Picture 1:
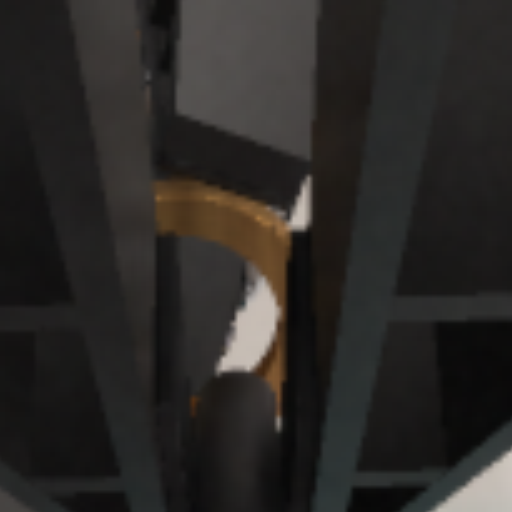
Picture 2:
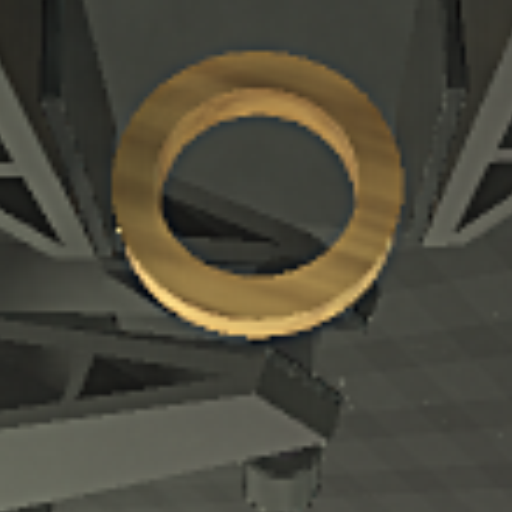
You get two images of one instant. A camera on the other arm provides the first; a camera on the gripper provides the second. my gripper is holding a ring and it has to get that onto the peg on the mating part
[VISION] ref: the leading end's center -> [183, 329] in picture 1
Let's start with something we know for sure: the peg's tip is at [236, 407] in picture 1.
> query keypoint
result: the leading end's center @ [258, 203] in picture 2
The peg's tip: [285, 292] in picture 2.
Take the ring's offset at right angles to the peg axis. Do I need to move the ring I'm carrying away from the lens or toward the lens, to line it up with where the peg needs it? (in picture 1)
I need to move it away from the lens.

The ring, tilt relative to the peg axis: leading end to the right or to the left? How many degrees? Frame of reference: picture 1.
0 deg
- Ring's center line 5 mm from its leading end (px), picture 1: [184, 310]
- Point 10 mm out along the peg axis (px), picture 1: [235, 363]
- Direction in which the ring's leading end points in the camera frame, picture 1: [0.01, 0.45, -0.89]
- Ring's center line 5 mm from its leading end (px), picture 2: [257, 180]
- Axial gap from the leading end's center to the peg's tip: 8 mm
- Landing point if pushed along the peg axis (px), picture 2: [258, 234]
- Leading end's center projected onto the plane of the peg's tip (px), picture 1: [181, 362]
